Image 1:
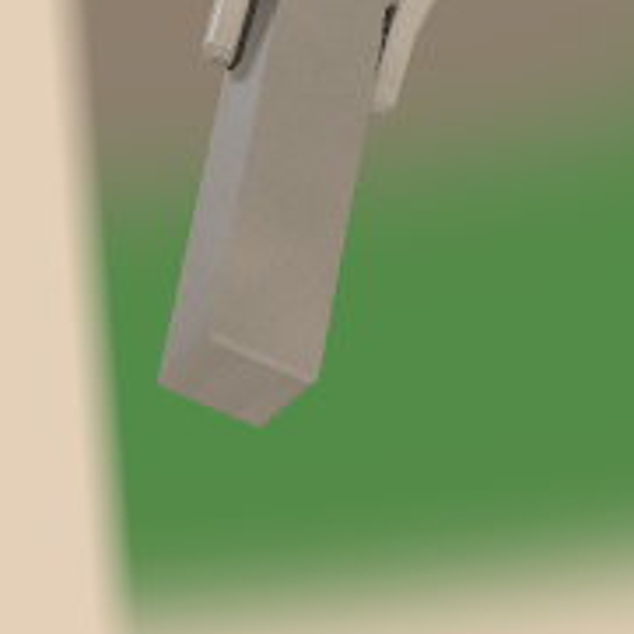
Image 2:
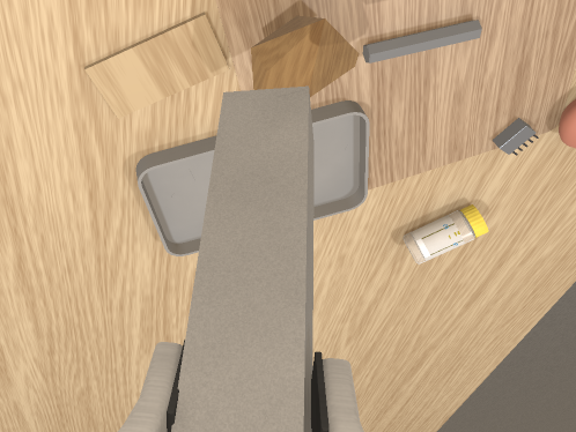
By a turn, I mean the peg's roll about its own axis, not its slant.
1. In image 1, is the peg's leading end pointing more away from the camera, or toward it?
Toward

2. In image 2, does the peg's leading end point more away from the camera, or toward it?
Away

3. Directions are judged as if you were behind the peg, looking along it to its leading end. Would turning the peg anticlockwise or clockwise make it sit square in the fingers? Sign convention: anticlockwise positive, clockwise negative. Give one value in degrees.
-10
